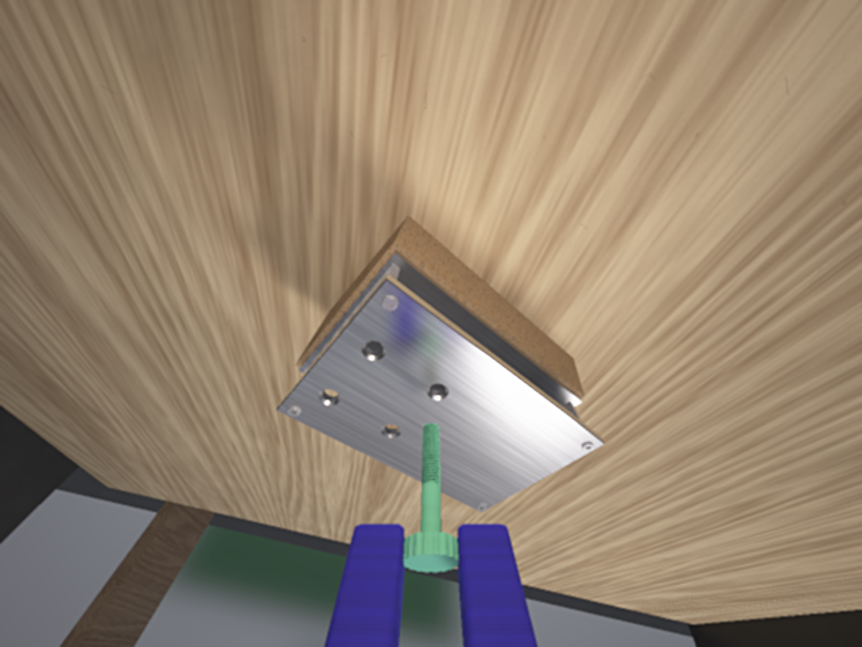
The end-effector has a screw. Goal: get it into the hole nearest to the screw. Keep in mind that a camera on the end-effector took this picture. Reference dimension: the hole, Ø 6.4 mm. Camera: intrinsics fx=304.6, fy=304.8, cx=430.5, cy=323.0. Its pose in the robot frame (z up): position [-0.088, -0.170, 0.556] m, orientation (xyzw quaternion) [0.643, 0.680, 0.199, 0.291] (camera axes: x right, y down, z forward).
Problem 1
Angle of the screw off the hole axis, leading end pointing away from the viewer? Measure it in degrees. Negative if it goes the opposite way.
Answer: -6

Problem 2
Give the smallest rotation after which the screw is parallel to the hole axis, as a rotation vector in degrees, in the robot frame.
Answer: [0, -6, 1]
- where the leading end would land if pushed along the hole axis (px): [431, 404]
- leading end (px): [431, 427]
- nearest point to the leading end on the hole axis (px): [438, 414]

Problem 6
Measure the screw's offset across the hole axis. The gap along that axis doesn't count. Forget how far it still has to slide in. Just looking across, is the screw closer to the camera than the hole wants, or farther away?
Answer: farther away
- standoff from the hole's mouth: 11.1 mm
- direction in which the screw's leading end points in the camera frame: [0.00, -0.60, 0.80]
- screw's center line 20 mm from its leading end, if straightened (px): [430, 481]
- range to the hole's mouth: 11.7 cm

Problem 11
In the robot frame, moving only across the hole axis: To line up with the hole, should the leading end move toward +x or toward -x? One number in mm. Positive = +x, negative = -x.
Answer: -6.4
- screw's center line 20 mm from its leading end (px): [431, 485]

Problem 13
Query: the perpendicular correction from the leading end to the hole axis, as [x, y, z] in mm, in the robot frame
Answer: [-6.4, 2.3, -1.4]
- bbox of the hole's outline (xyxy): [429, 385, 446, 398]
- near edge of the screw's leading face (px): [430, 422]
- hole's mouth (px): [437, 391]
